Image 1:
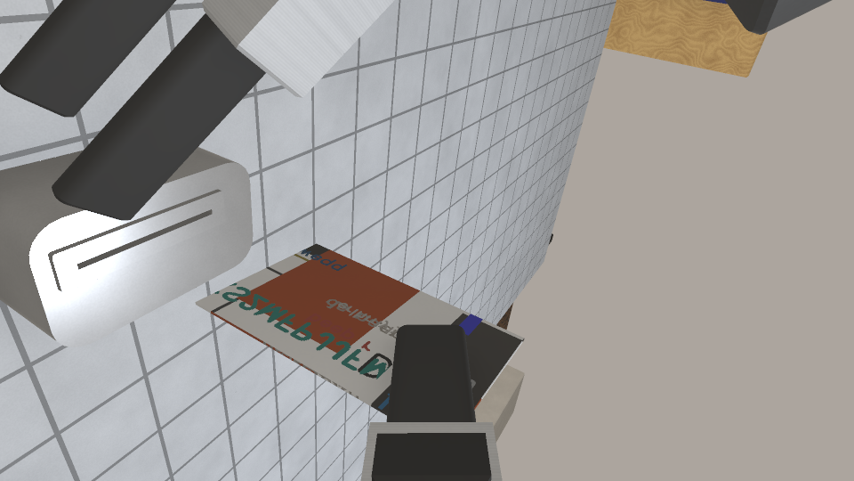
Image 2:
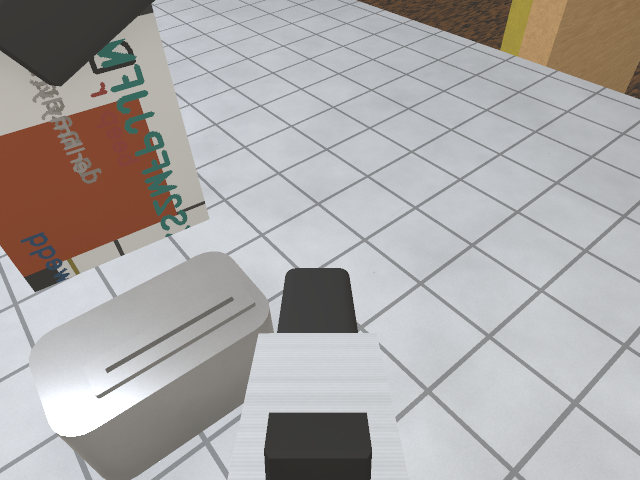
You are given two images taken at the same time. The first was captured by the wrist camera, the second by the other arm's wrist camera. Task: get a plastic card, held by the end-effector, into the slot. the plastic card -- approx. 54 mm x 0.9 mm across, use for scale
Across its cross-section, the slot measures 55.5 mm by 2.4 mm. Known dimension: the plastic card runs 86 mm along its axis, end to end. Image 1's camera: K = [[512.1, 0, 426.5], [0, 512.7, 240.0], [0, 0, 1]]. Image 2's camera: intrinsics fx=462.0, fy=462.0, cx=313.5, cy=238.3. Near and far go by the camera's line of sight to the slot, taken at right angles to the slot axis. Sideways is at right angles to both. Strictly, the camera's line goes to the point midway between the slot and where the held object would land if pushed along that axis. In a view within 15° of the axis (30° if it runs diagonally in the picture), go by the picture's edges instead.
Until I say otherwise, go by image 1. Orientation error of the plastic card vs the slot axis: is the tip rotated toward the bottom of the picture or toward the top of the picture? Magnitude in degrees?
0 deg
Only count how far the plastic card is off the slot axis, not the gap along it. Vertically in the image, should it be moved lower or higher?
Lower
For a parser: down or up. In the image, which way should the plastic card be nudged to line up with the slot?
down
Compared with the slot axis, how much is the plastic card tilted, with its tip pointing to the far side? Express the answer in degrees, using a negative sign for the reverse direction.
0
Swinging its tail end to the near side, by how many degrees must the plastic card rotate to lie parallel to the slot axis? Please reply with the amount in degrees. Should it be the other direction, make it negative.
0
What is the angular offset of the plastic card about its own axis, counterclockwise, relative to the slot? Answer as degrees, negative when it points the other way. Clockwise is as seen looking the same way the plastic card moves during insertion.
-4
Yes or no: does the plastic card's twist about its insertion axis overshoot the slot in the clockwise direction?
Yes
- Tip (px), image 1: (263, 270)
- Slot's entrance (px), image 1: (152, 236)
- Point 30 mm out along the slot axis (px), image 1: (206, 265)
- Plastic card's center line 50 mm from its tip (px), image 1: (384, 331)
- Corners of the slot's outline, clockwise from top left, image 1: (77, 264), (211, 209), (212, 214), (78, 269)
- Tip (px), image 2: (128, 252)
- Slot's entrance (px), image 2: (173, 332)
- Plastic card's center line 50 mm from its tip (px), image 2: (57, 104)
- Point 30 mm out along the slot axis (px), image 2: (152, 285)
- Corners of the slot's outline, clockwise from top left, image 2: (105, 368), (231, 296), (234, 300), (107, 373)
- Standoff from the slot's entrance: 5.5 cm
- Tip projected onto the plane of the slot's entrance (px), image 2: (173, 349)
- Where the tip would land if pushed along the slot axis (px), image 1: (157, 216)
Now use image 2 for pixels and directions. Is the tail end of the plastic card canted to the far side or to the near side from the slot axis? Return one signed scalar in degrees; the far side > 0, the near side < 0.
0
